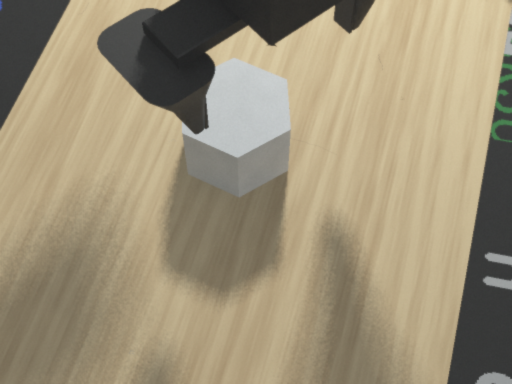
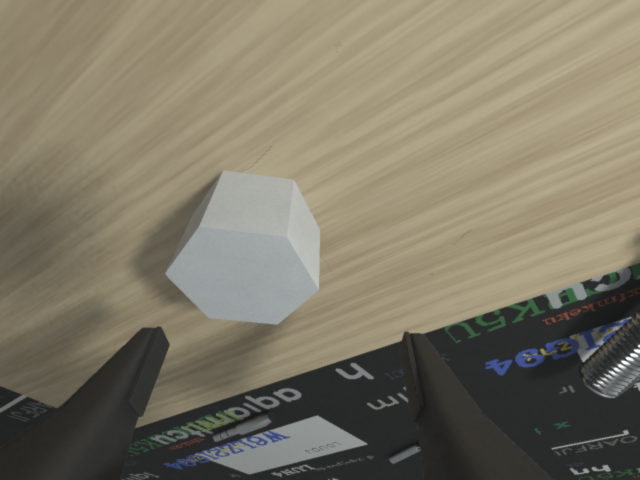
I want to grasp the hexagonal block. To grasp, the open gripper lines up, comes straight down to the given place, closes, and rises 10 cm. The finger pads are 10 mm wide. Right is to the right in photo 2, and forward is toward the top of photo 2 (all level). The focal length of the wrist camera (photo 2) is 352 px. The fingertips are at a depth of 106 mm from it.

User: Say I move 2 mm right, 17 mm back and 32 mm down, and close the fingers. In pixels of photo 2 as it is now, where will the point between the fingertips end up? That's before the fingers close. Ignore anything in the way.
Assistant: [297, 293]

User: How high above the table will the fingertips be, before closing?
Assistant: 16 mm

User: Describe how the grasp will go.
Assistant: A finger catches its edge, and pushes it aside.

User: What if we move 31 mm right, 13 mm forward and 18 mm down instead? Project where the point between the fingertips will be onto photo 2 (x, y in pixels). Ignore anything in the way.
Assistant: [383, 266]

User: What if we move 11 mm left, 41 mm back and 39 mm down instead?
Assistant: [274, 314]

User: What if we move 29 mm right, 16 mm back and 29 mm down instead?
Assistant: [366, 297]

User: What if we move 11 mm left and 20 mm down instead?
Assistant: [256, 287]
